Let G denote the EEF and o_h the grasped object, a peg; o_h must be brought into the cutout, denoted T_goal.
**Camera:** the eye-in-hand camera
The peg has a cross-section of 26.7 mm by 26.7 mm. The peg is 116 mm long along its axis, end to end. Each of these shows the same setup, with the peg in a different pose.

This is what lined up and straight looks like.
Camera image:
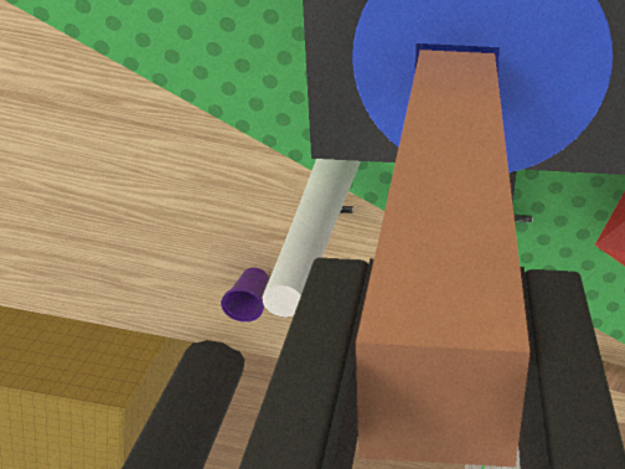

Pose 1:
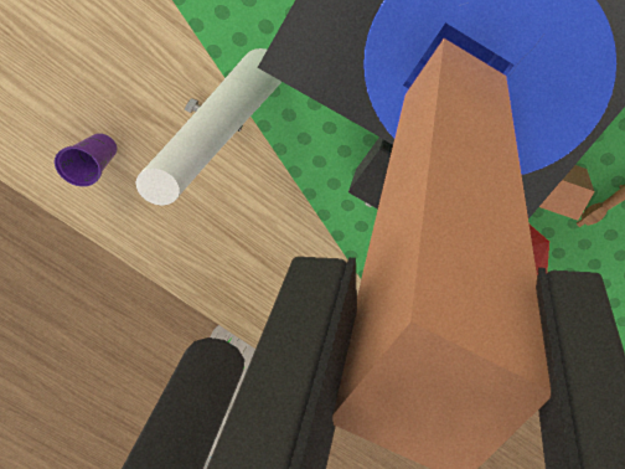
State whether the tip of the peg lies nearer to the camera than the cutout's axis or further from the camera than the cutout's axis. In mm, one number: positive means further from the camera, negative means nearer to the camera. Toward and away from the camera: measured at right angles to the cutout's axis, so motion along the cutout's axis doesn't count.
+1.2
